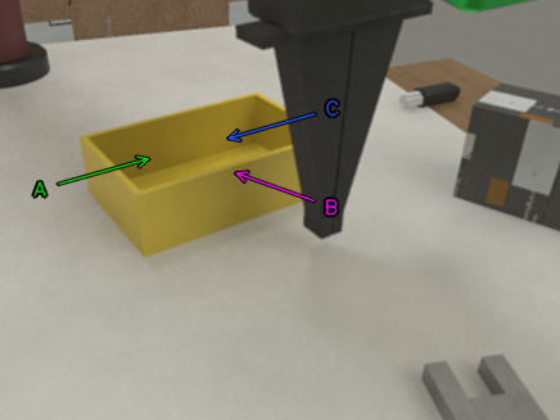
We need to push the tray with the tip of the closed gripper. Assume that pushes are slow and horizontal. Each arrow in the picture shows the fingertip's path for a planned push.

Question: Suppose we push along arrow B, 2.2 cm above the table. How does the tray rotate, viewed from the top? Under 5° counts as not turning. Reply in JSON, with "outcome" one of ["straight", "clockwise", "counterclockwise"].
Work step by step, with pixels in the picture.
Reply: The push goes from [314, 200] to [236, 173].
In the picture, it goes mostly left.
The center of mass is at [208, 172]. Projected to the push's height, it's at [207, 162].
The push's line passes through the center of mass.
Pushing left, through the center of mass, slides it with almost no turn.
Answer: {"outcome": "straight"}
